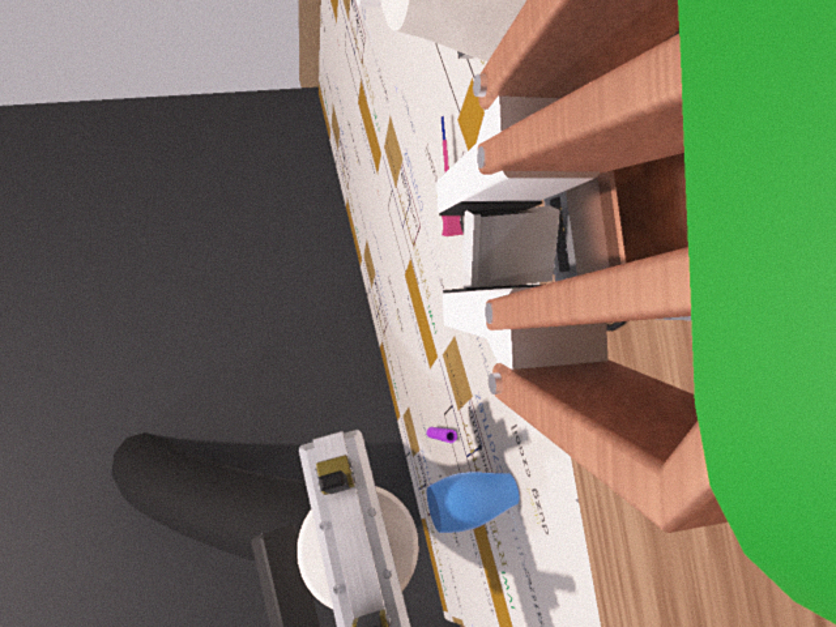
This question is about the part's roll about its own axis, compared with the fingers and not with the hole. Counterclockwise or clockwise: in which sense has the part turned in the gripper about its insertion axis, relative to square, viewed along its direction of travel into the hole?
Clockwise

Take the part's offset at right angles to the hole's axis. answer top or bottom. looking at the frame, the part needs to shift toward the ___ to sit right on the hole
top

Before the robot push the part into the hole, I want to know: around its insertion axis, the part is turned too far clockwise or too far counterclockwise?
Too far clockwise

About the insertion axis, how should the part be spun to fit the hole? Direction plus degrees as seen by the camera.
CCW 23°

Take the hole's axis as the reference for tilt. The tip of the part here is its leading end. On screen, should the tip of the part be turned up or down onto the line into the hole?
up
